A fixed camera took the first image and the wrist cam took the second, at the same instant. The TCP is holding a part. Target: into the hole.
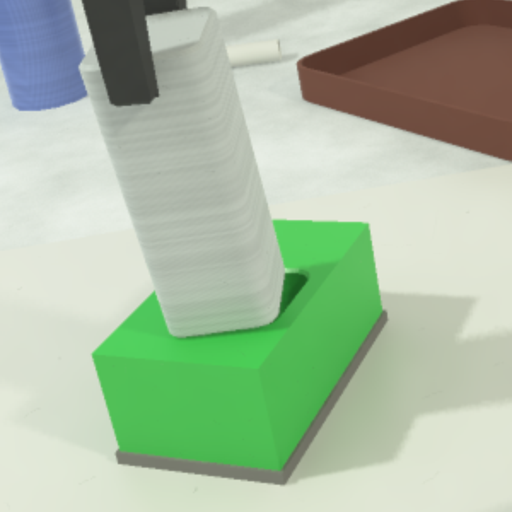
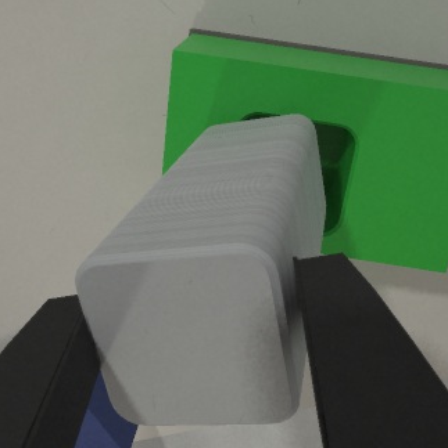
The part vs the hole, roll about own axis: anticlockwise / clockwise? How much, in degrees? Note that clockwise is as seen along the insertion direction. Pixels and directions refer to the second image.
18.1° anticlockwise
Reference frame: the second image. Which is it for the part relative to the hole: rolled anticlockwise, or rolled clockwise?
anticlockwise
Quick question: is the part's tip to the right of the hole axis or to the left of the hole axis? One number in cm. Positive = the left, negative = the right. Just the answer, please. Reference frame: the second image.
0.76
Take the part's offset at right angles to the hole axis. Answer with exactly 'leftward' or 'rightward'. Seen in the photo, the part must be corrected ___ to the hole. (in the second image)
rightward
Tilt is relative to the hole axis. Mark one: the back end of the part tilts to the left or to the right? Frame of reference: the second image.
left
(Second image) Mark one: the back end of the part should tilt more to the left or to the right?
right
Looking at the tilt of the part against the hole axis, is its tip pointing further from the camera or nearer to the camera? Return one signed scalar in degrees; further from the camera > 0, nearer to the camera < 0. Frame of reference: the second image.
1.0
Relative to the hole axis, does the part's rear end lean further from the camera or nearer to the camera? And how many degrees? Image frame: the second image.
1.0° nearer
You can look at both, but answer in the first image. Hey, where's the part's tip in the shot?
(229, 302)
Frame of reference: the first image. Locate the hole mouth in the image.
(242, 295)
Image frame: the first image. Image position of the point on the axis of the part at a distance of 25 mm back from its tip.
(208, 232)
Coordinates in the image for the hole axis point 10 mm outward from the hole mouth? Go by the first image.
(236, 266)
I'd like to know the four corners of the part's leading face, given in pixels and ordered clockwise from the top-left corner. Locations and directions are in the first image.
(188, 280), (283, 266), (274, 325), (171, 339)
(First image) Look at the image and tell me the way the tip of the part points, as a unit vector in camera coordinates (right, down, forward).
[0.18, 0.84, 0.51]
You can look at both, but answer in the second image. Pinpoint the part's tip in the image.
(263, 174)
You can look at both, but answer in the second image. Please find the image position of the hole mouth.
(290, 177)
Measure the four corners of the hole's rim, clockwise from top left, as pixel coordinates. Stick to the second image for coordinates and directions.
(240, 112), (359, 130), (336, 237), (226, 219)
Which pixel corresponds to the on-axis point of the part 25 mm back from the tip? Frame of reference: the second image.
(249, 206)
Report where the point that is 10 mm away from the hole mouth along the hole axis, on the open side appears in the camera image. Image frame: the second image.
(289, 189)
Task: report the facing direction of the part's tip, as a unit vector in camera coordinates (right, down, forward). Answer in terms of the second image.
[0.19, -0.38, 0.91]
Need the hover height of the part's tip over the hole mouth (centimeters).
0.20
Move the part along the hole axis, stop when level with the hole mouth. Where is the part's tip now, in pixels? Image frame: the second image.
(264, 172)
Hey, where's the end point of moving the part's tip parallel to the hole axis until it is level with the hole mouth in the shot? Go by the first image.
(230, 307)
